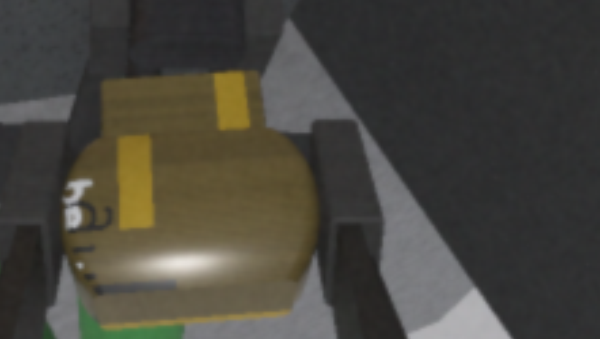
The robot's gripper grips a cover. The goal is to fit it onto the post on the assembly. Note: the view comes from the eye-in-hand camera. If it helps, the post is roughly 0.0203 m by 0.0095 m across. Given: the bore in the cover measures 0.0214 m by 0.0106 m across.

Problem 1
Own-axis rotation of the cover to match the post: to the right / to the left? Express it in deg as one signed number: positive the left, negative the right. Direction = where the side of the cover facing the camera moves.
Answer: -0.9

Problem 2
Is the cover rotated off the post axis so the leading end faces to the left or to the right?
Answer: left

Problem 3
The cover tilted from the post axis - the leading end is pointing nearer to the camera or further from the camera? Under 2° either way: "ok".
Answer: ok

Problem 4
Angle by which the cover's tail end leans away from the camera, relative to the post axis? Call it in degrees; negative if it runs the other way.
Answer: 0.1

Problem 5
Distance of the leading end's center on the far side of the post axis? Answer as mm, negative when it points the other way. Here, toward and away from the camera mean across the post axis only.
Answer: 2.0

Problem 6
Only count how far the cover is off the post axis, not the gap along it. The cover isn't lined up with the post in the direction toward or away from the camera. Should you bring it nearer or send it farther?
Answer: Nearer

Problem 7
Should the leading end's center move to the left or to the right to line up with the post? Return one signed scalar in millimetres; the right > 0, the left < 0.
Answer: 1.0
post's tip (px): x=187, y=54
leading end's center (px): x=181, y=97
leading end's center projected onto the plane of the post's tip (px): x=181, y=61
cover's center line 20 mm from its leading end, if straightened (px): x=180, y=208
